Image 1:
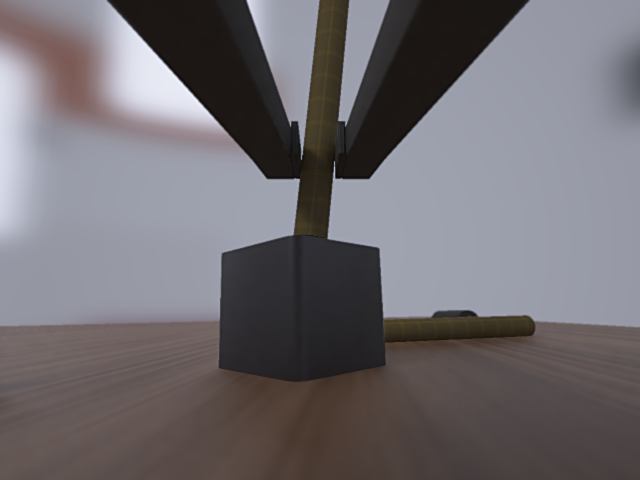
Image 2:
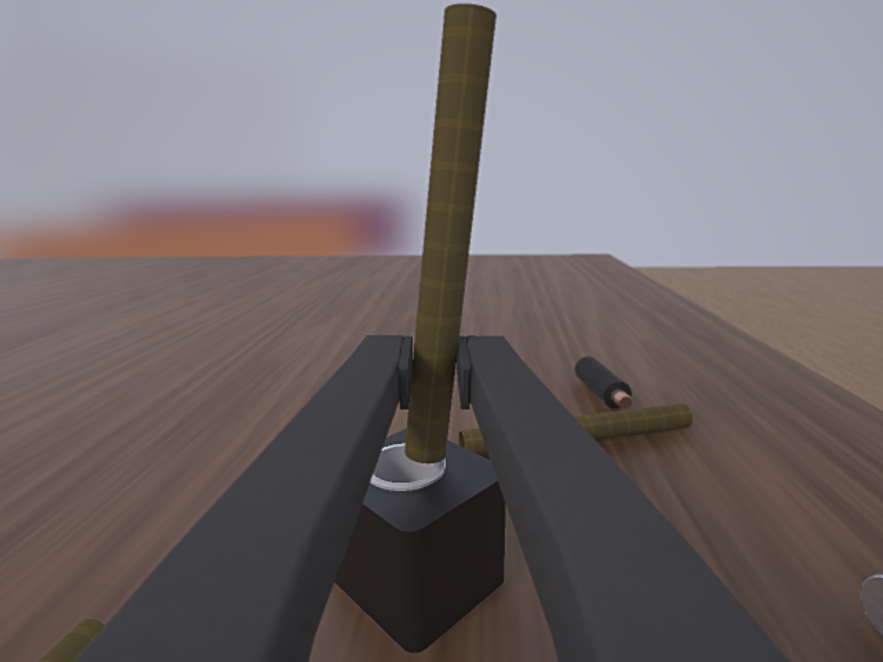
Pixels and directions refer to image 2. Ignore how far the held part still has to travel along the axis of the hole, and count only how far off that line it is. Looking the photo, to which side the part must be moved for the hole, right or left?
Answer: Left
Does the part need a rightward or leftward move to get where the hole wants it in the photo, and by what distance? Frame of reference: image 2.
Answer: Leftward, 5.5 mm
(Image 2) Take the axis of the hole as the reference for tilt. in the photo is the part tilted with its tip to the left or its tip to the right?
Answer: left
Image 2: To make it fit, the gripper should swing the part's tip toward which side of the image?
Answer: Right
